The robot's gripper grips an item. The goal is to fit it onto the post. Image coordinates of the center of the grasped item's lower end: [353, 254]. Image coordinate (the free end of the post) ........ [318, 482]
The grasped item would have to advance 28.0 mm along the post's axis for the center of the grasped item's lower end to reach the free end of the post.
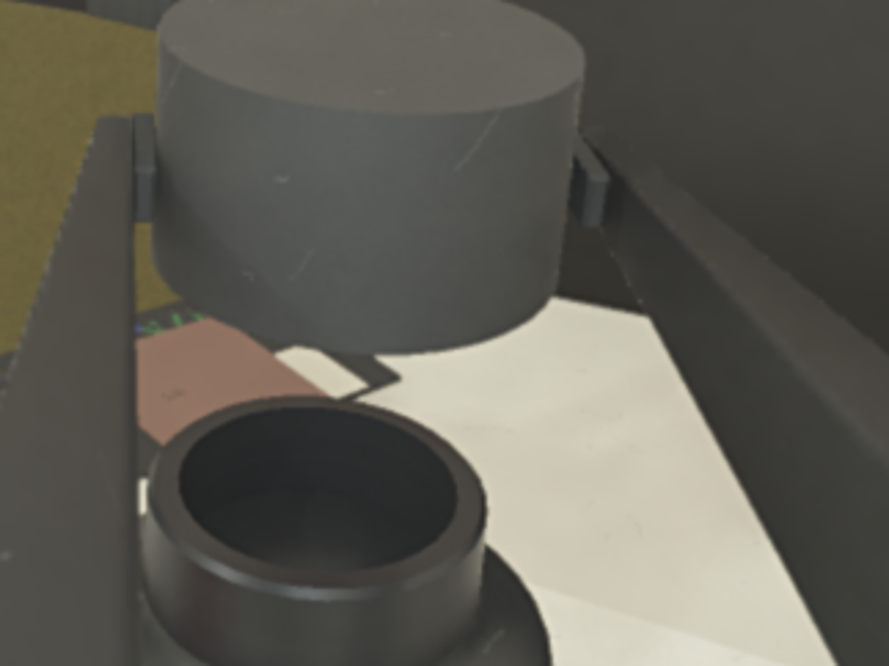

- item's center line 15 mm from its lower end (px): [365, 116]
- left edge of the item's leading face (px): [152, 236]
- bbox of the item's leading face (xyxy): [150, 172, 556, 357]
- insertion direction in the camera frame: [-0.07, 0.95, 0.31]
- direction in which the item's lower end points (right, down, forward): [-0.07, 0.95, 0.31]
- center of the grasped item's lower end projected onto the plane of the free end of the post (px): [333, 490]
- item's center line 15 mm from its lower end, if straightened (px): [365, 116]
